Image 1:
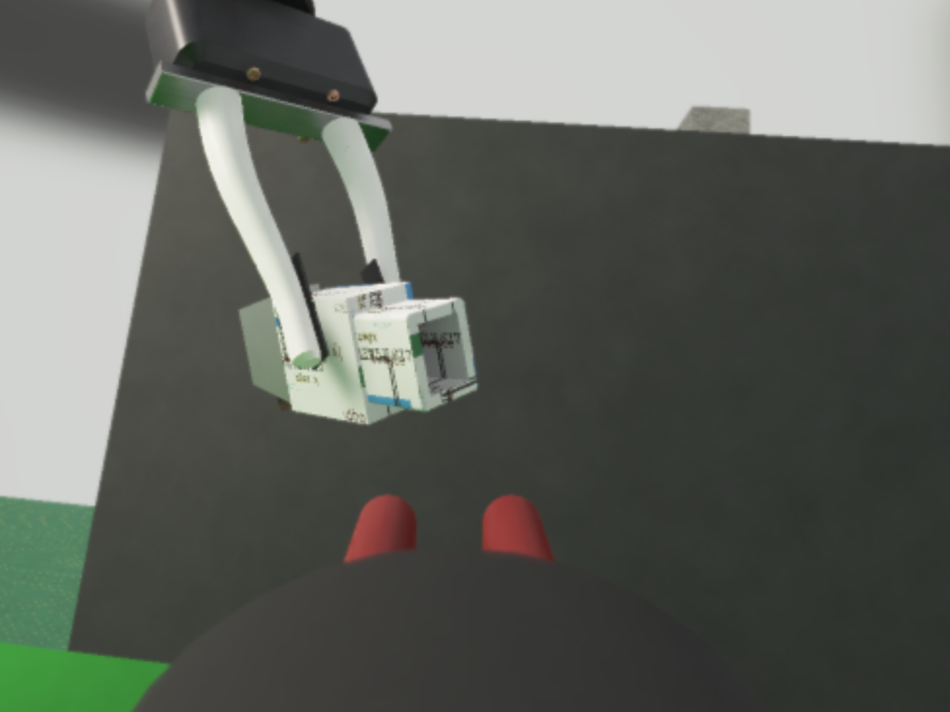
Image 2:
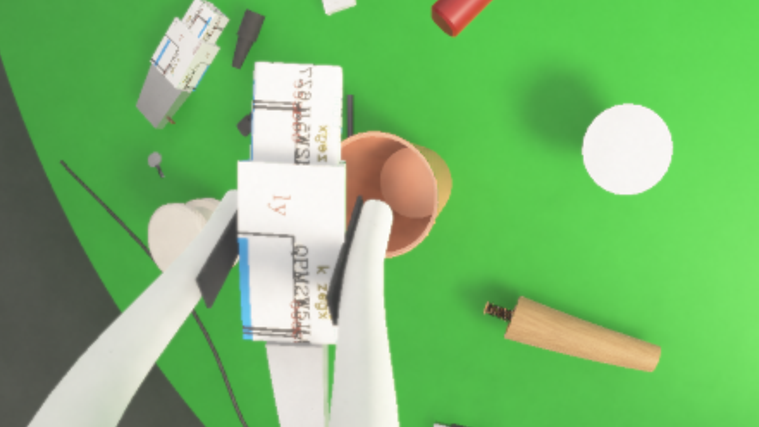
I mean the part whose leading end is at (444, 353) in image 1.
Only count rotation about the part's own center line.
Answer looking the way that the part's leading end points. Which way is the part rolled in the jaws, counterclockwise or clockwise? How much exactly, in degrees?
13 degrees clockwise
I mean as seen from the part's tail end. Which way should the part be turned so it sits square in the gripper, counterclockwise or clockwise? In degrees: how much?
13 degrees counterclockwise
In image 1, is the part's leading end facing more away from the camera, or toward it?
Toward
